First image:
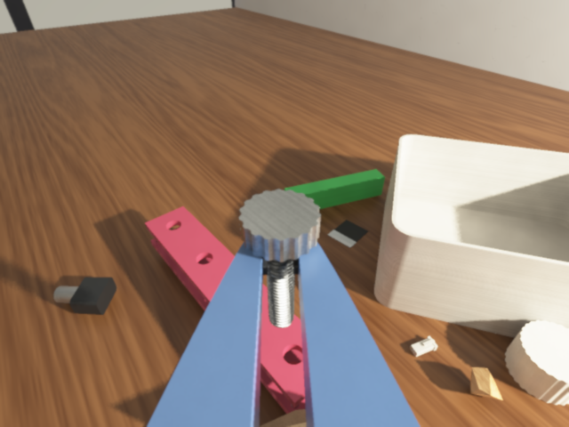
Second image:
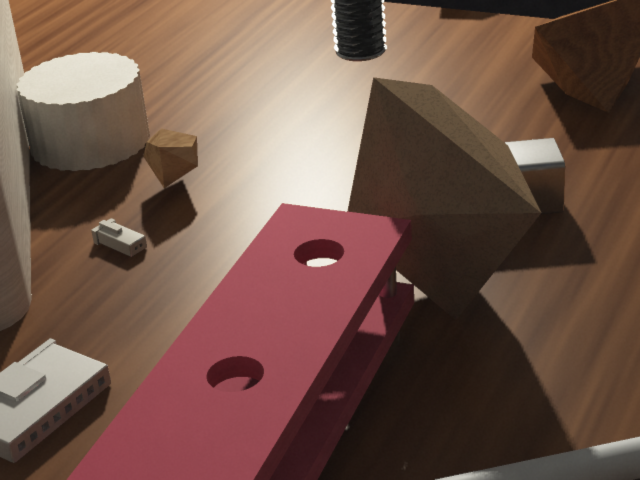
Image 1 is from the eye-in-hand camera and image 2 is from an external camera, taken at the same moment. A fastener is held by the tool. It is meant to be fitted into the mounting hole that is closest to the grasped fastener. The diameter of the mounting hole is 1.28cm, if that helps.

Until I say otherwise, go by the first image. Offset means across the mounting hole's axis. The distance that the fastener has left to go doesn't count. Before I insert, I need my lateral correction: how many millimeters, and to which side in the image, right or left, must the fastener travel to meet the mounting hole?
6.6 mm, right

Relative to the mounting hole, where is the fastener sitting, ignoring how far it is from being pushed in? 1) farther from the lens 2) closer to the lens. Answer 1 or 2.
2
